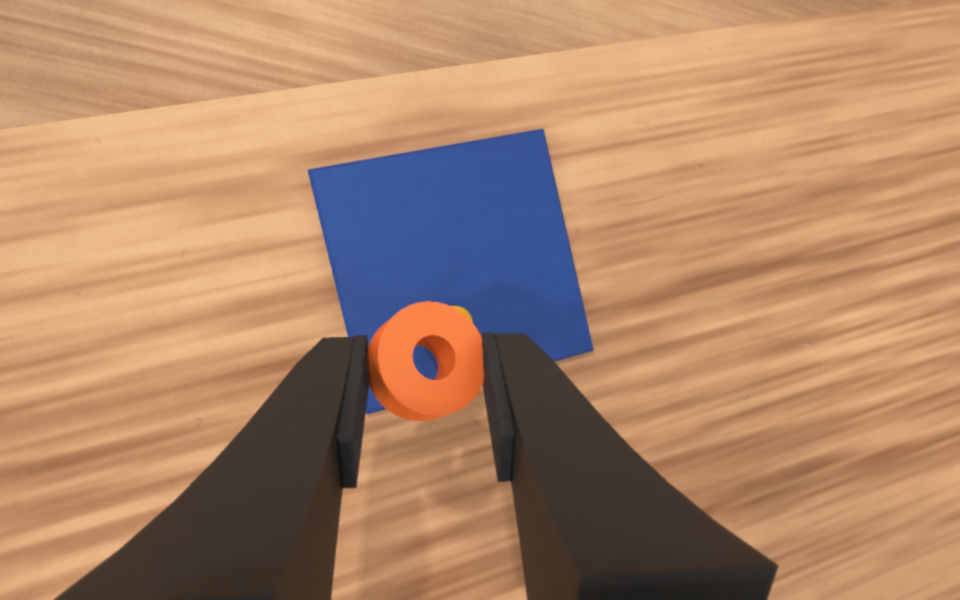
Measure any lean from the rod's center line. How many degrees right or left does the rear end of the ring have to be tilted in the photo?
10° left.
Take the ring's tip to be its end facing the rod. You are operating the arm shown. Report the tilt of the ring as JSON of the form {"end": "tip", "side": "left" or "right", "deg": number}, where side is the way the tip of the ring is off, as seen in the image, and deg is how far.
{"end": "tip", "side": "left", "deg": 10}
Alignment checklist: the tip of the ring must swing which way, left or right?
right
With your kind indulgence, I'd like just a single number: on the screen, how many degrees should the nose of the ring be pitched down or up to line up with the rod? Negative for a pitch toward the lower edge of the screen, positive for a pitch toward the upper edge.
+15°
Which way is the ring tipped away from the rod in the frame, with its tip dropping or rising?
dropping
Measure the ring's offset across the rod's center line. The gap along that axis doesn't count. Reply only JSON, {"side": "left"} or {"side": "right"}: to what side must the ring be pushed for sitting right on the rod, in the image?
{"side": "right"}
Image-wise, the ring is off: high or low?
Low
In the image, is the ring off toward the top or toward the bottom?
Bottom
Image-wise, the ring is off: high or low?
Low
